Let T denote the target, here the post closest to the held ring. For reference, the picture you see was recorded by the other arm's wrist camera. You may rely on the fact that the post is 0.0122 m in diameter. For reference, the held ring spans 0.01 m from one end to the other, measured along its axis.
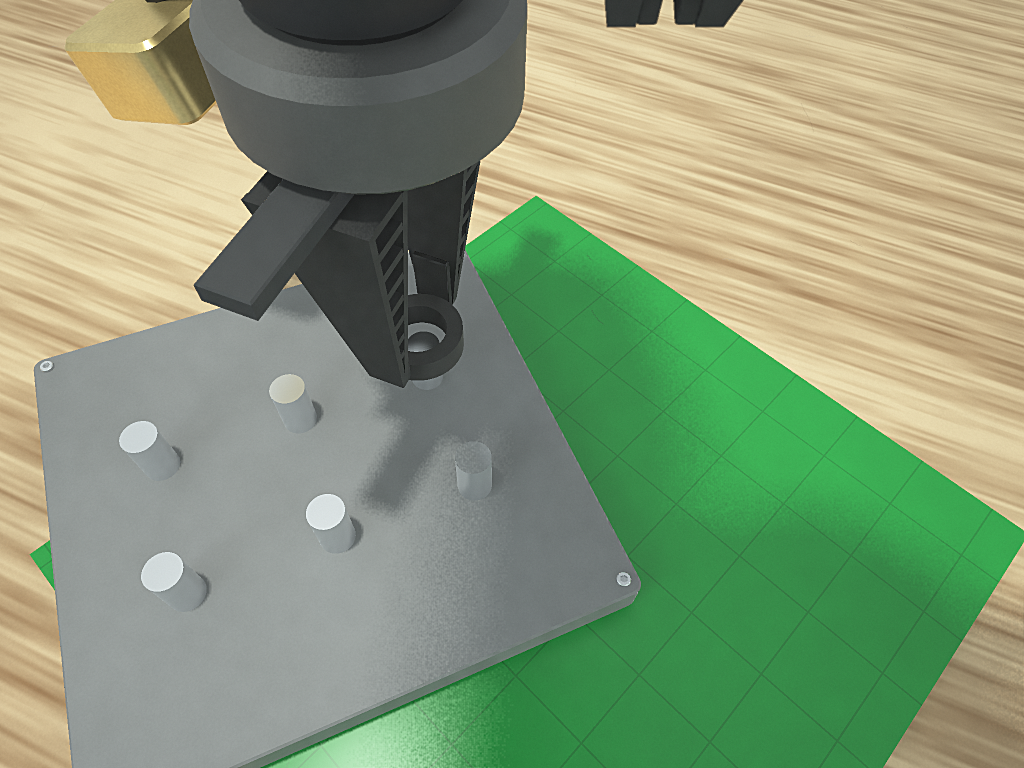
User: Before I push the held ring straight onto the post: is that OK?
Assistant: Yes. It's lined up and straight, so push it straight on.
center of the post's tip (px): (422, 344)
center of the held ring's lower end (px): (420, 344)
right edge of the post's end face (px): (439, 342)
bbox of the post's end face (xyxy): [406, 331, 439, 358]
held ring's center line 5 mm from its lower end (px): (419, 336)
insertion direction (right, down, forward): [-0.02, 0.54, 0.84]
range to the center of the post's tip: 26.9 cm
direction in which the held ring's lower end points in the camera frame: [-0.02, 0.53, 0.85]
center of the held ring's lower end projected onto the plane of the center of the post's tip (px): (420, 348)
